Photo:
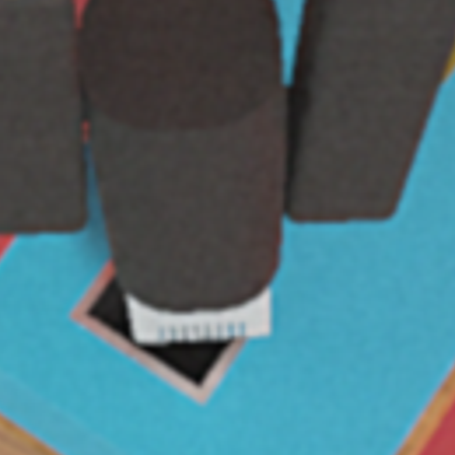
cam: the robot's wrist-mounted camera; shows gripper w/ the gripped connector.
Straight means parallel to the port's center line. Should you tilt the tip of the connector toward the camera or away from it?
away
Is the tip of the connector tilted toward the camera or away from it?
toward
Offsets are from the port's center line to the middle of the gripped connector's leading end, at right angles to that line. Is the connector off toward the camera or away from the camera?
away from the camera
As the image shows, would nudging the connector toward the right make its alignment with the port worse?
Yes
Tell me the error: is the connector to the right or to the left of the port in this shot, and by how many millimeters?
To the right, 3.1 millimeters
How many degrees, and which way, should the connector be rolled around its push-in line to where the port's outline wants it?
37° clockwise.
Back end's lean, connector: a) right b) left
b
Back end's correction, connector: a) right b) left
a
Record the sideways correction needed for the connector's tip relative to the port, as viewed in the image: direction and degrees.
Left, 3°
